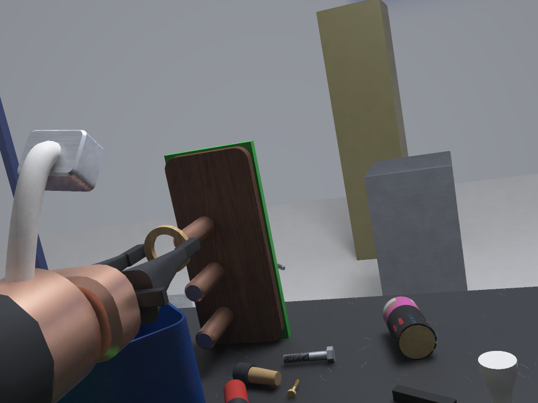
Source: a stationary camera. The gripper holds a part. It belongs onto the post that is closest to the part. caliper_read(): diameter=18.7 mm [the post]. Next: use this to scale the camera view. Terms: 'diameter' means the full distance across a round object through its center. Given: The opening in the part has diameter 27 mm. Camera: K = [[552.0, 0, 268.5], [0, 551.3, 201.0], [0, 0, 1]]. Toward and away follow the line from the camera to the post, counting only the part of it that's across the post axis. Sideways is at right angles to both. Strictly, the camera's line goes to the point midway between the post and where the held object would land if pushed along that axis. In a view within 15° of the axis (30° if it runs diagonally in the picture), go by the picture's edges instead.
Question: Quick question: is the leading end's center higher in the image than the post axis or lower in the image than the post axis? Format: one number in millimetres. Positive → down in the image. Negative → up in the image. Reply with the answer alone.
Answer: -3
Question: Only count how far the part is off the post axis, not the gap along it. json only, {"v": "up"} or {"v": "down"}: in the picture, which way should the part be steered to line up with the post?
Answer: {"v": "down"}
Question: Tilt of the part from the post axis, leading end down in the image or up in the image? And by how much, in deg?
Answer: 0.0 deg
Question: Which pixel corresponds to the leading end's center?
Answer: (169, 248)
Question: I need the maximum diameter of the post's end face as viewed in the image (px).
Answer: 17 px
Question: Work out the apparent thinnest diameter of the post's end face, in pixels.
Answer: 15 px
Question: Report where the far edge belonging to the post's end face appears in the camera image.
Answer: (176, 247)
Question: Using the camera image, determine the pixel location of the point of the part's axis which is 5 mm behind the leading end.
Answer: (166, 250)
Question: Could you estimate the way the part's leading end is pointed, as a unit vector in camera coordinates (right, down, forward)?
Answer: [0.26, -0.24, 0.94]
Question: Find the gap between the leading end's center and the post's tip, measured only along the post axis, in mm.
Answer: 24 mm
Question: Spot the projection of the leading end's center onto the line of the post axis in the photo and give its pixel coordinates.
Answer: (170, 251)
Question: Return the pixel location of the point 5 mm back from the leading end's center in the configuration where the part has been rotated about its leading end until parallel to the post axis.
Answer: (166, 250)
